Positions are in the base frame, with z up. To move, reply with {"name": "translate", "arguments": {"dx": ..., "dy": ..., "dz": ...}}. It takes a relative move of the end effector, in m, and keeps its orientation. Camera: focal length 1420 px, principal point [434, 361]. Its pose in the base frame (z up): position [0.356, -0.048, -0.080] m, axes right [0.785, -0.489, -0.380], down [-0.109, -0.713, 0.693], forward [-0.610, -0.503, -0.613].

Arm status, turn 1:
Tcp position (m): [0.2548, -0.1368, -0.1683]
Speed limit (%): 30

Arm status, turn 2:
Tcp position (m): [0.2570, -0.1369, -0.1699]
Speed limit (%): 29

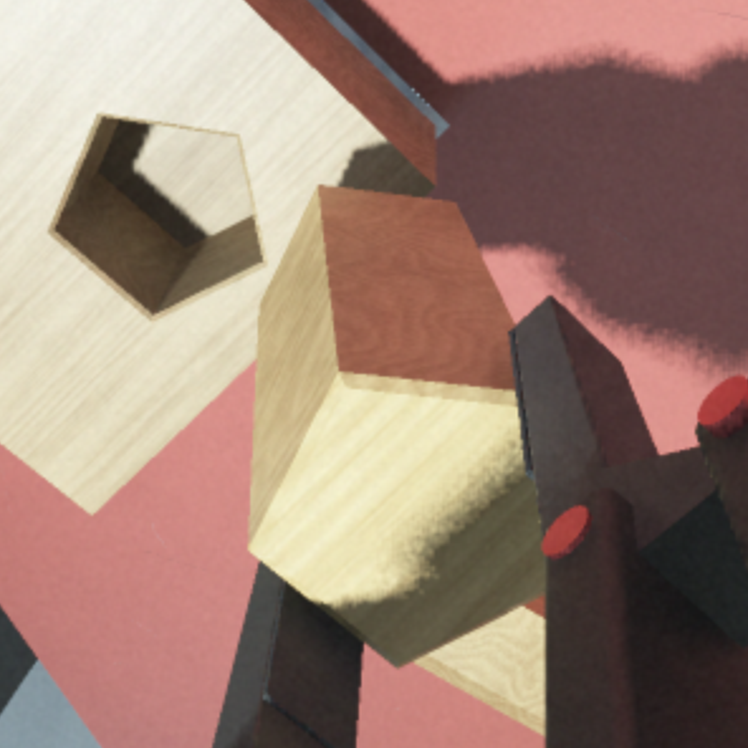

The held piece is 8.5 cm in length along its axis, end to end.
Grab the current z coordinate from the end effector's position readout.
-0.1699
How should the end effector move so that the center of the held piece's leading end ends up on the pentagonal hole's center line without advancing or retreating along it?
{"name": "translate", "arguments": {"dx": -0.0261, "dy": 0.0226, "dz": 0.0114}}
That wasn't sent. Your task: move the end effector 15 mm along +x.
{"name": "translate", "arguments": {"dx": 0.0150, "dy": 0.0000, "dz": 0.0000}}
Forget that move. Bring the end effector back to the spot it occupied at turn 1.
{"name": "translate", "arguments": {"dx": -0.0022, "dy": 0.0001, "dz": 0.0016}}
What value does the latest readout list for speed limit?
29%
